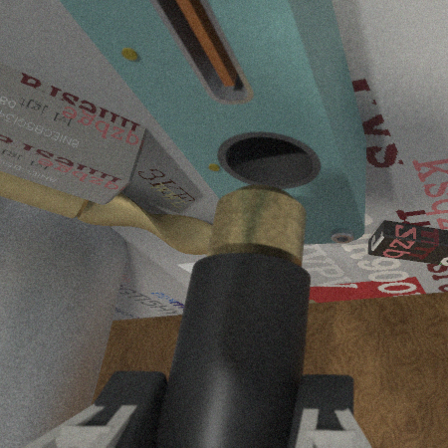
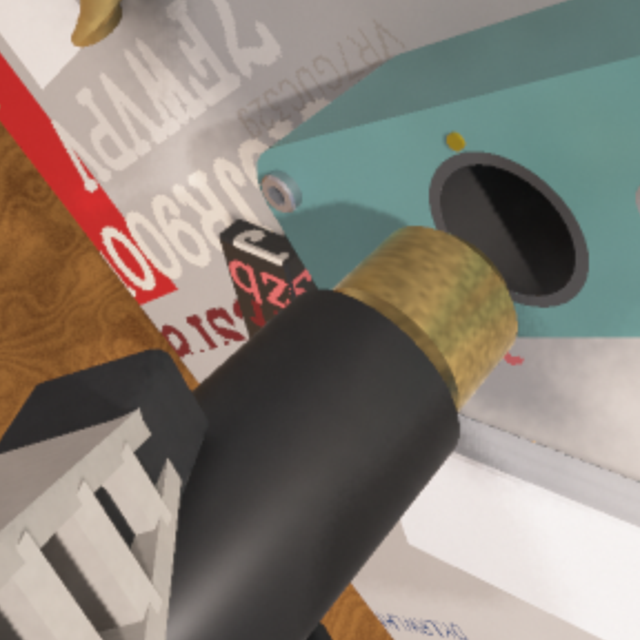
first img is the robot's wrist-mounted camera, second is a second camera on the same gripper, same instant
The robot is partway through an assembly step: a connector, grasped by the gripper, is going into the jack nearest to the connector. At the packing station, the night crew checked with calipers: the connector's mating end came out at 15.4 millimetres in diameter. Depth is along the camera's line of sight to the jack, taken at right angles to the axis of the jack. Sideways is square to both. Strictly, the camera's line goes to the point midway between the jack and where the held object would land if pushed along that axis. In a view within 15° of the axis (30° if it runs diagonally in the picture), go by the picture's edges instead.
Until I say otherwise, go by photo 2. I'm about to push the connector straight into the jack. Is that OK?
Yes. It's lined up and straight, so guide it straight in.
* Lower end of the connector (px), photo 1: [263, 200]
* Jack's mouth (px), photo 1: [269, 162]
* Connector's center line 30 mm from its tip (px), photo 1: [237, 381]
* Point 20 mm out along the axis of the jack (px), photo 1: [255, 264]
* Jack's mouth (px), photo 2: [505, 231]
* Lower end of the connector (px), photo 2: [461, 279]
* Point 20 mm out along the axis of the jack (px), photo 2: [383, 362]
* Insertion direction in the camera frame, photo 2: [0.56, -0.49, 0.67]
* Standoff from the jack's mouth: 8.0 mm
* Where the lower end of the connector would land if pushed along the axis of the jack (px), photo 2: [505, 231]
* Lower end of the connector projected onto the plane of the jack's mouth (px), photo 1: [269, 162]
